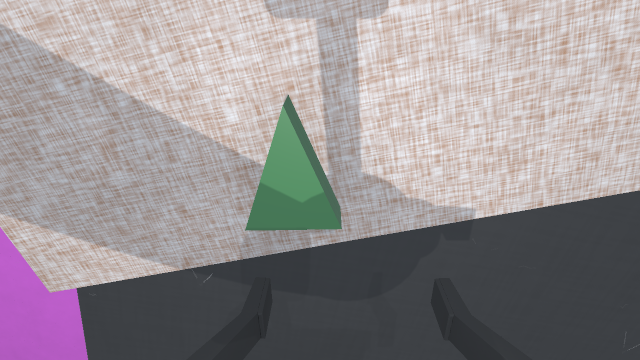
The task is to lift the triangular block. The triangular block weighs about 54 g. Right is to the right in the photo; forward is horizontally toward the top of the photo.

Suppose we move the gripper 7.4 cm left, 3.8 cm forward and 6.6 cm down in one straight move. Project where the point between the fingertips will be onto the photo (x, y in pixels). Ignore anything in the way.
(218, 154)

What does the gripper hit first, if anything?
The triangular block

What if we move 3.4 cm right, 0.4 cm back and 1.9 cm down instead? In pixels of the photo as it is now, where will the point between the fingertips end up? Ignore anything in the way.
(416, 268)

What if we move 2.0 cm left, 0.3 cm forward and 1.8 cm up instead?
(304, 316)

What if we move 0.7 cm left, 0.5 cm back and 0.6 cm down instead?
(335, 288)
